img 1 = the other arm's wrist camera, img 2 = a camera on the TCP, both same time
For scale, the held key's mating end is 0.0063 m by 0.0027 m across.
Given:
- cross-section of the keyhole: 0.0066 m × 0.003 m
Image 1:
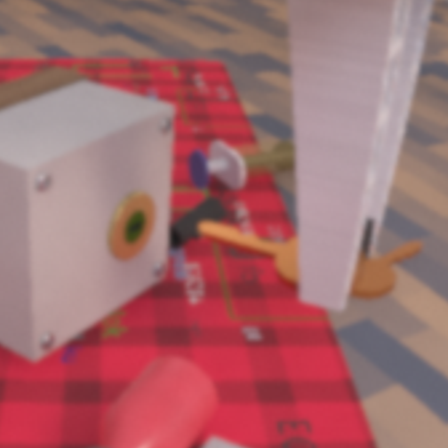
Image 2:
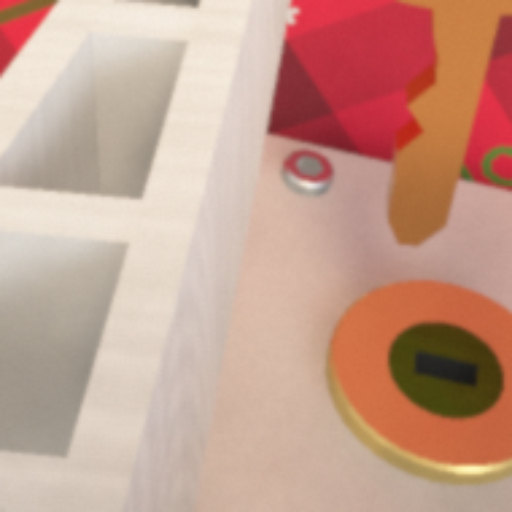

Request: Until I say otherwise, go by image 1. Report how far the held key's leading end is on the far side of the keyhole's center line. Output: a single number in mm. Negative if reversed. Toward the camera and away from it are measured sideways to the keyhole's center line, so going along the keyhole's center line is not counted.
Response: 5.3
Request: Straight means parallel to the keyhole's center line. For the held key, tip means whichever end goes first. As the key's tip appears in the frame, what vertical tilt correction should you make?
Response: Tip tilted up
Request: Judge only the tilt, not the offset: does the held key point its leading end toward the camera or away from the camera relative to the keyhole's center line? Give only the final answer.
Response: toward
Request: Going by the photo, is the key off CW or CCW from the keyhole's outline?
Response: It's off 9° CCW.
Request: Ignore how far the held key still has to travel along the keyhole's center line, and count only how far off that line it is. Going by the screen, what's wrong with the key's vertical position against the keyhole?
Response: It's high
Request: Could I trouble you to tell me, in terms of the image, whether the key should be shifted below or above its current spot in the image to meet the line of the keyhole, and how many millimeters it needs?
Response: Below, 7.7 mm
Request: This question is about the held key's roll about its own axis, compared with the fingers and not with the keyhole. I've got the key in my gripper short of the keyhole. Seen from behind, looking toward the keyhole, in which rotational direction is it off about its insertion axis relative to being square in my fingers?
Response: Counter-clockwise
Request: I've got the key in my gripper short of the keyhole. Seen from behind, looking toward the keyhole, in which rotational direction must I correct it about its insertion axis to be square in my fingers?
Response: Clockwise
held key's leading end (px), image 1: (200, 227)
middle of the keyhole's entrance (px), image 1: (135, 227)
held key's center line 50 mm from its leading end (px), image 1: (339, 270)
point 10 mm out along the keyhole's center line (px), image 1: (158, 236)
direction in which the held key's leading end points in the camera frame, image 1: [-0.80, -0.27, 0.53]
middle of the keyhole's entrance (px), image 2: (446, 369)
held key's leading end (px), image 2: (407, 234)
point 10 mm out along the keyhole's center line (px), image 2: (469, 302)
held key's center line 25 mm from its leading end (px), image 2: (453, 41)
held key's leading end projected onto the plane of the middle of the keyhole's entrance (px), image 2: (361, 377)
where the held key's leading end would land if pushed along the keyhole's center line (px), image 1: (150, 209)
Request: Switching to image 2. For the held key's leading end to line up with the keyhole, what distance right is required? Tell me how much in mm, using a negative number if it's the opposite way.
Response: 7.8
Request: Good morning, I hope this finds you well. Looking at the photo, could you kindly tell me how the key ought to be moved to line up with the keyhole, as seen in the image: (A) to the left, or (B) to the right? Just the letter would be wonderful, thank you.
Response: B
